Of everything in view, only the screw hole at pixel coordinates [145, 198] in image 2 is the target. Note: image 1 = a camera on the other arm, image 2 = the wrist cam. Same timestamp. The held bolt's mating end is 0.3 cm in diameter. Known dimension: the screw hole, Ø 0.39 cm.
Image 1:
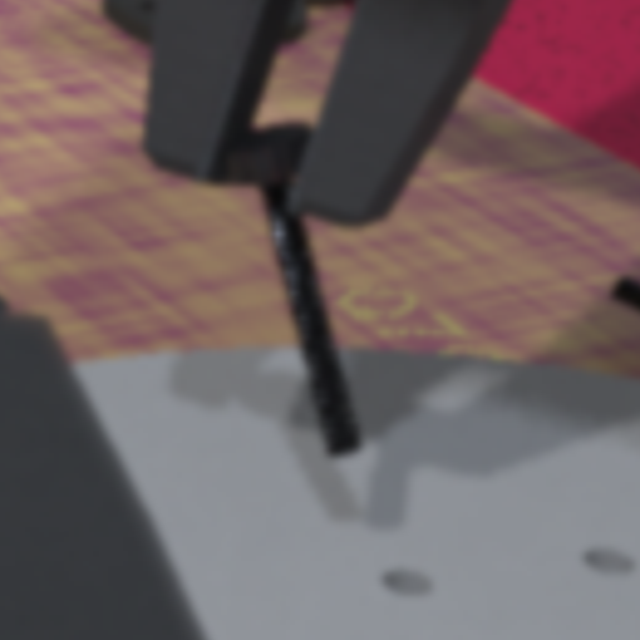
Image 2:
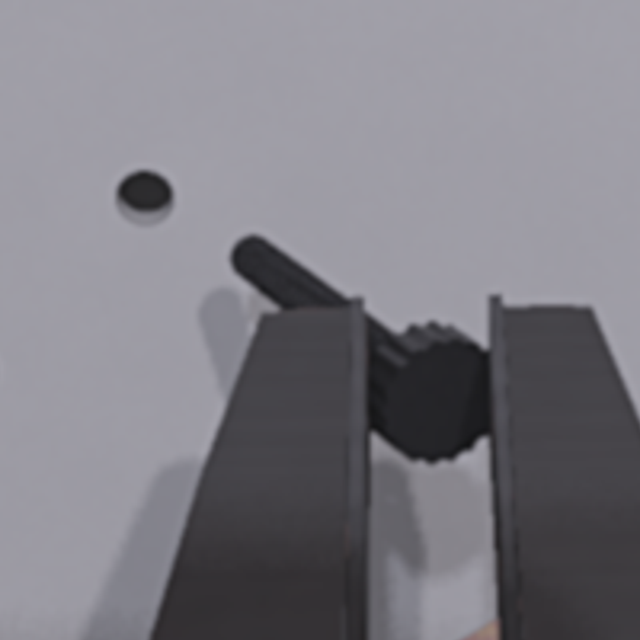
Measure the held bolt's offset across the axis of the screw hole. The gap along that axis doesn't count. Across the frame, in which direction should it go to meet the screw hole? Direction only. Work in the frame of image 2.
left

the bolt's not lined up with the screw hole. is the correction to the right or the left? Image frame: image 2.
to the left

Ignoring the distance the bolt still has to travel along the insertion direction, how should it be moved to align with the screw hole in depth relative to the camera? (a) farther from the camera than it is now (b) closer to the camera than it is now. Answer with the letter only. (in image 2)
b

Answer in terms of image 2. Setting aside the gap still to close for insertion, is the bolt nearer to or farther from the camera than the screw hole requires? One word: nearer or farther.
farther

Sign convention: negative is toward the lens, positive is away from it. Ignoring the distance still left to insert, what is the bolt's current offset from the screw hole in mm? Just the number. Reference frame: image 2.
0.6

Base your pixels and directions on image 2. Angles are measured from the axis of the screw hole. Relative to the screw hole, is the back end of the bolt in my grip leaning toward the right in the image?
Yes
